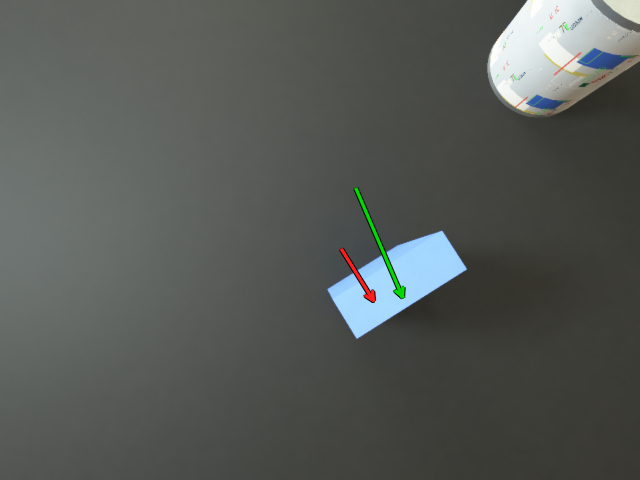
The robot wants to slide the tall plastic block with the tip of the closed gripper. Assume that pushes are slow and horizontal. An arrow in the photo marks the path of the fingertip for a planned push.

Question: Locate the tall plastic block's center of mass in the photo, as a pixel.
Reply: (381, 281)
